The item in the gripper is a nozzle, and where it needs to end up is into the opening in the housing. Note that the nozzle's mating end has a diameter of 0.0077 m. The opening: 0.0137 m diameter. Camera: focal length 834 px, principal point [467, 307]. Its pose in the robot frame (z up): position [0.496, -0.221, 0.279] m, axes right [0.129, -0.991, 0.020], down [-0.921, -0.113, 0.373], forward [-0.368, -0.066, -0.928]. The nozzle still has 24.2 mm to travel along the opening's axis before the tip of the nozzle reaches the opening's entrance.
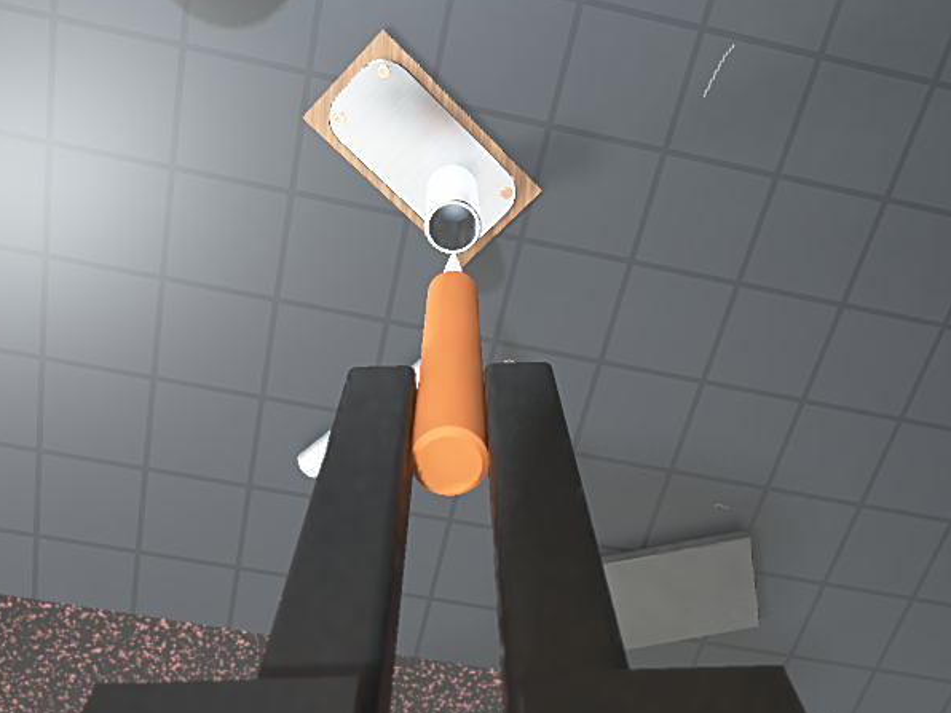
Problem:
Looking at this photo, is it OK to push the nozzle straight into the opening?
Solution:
Yes. It's lined up and straight, so guide it straight in.
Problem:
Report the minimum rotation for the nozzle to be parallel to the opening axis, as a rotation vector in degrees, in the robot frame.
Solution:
[1, -2, 0]
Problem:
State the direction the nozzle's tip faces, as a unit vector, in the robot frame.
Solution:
[-0.03, -0.01, -1.00]
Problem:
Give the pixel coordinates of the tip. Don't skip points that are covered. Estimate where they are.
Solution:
[453, 256]
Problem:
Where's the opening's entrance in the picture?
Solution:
[452, 227]
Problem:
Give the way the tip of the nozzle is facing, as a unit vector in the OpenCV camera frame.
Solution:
[-0.01, -0.34, 0.94]
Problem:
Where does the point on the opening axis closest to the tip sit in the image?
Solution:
[452, 254]
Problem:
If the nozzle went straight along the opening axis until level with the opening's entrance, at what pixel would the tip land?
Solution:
[453, 229]
